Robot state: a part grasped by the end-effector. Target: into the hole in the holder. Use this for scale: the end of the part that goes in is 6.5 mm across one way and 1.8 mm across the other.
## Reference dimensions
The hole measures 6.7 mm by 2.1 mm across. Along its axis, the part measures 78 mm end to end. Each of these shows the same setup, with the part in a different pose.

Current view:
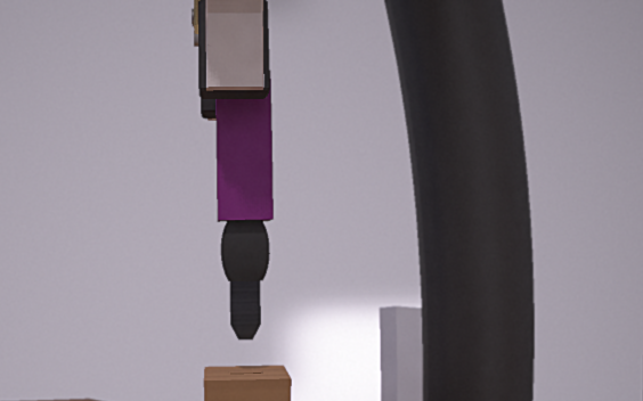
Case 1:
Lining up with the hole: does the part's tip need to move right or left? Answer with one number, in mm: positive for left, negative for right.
0.0
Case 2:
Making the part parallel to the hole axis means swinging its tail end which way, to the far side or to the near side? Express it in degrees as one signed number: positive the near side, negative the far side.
0
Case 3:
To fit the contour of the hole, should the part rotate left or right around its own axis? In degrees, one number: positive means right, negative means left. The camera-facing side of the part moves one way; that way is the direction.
0
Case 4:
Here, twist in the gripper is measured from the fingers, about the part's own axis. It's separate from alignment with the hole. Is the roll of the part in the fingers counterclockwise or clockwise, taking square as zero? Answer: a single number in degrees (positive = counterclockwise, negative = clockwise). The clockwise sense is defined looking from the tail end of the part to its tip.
0

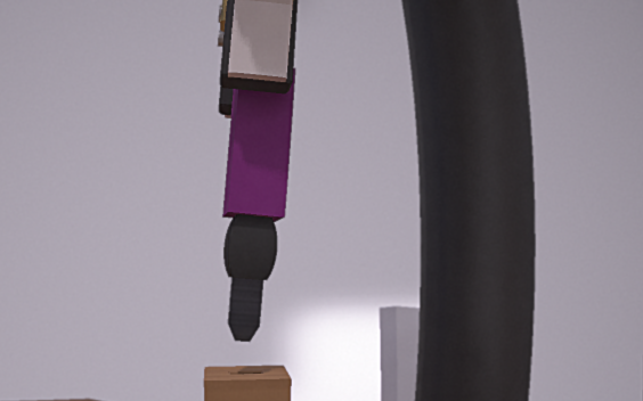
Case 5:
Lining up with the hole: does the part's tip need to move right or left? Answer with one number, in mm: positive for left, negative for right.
-0.7
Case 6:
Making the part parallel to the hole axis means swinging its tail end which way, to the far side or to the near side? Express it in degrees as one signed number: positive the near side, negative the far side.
4
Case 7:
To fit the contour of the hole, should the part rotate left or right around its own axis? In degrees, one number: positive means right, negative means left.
-5
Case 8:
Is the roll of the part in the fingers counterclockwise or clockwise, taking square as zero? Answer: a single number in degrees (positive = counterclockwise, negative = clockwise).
5

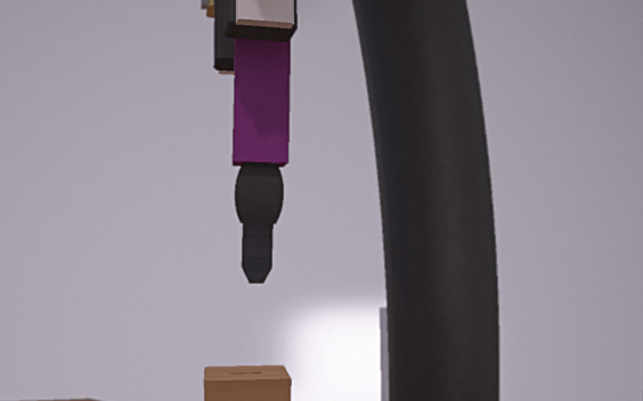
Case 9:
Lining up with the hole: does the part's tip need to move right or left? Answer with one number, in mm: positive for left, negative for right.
2.4
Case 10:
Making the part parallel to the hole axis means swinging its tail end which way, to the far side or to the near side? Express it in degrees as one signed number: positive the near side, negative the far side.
-2
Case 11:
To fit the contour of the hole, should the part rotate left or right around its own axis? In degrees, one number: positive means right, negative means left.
1
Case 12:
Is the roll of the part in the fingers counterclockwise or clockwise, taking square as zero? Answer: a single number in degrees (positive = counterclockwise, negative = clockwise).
-7

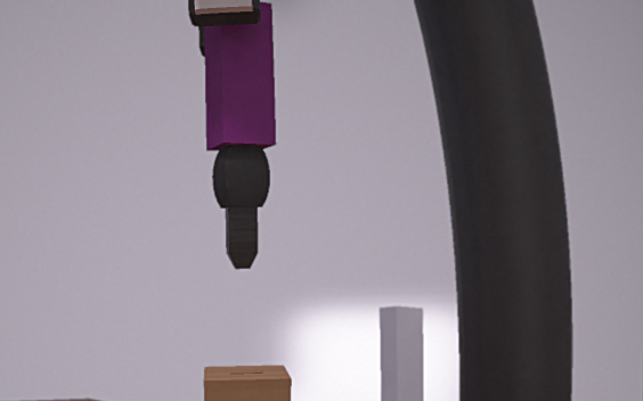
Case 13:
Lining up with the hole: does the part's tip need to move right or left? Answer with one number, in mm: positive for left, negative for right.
-0.5
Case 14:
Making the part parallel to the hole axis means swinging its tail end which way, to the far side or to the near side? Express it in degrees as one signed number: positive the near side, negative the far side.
-1
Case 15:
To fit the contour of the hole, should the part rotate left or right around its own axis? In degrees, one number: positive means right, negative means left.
-18
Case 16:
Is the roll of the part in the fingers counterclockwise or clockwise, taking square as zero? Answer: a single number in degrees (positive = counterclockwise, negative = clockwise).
22

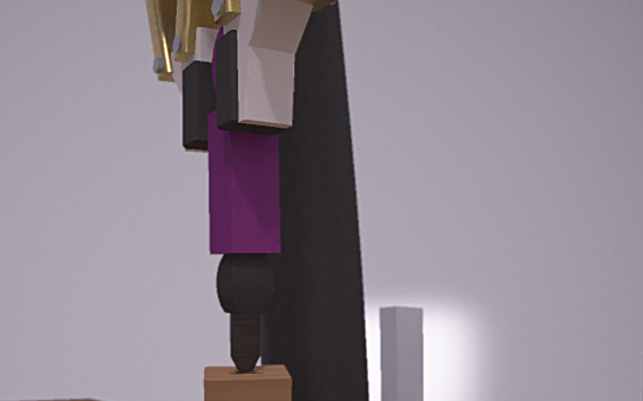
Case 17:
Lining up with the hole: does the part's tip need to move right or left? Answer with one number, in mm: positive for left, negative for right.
0.0
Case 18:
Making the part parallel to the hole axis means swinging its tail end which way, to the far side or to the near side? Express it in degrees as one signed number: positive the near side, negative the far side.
3
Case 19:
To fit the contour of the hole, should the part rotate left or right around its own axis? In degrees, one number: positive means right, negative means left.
-24
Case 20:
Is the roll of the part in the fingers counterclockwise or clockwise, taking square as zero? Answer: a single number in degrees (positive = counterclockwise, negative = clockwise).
0

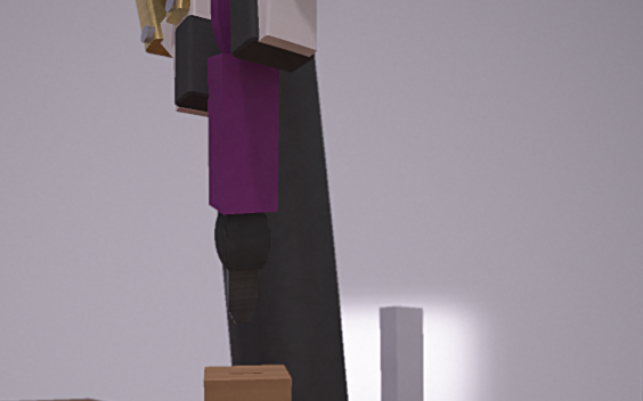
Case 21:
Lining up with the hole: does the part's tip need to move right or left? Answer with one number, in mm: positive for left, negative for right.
-0.8
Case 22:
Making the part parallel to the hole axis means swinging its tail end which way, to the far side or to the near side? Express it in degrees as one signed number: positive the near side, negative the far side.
-14
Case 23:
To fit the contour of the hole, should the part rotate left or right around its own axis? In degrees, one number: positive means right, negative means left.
-15
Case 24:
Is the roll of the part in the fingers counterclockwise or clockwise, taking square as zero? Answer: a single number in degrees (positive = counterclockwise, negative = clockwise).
-16
